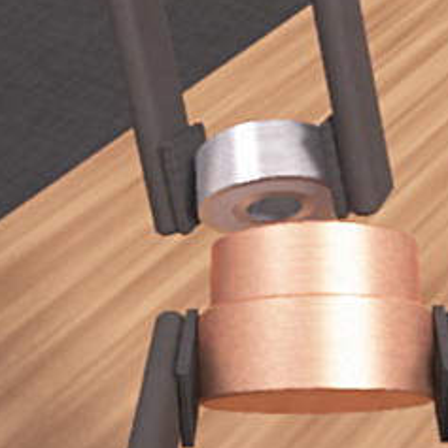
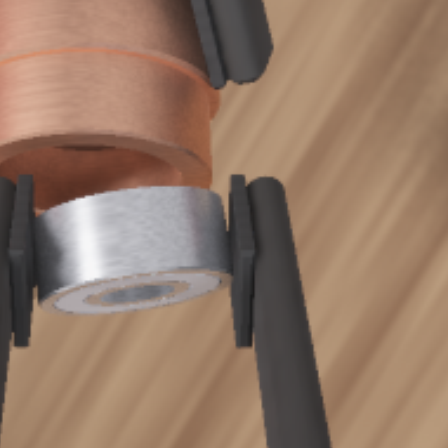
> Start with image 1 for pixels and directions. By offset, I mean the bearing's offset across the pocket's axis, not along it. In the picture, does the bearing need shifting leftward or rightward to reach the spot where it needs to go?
It needs shifting rightward.
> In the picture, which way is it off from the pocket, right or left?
left
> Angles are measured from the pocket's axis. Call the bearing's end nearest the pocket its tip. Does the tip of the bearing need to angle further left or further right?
Further left
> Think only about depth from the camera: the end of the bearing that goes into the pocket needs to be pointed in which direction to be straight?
Away from the camera
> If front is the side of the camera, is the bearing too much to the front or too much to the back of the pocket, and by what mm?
Too much to the front, 2.2 mm.
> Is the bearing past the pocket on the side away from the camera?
No
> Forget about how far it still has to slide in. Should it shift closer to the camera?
No
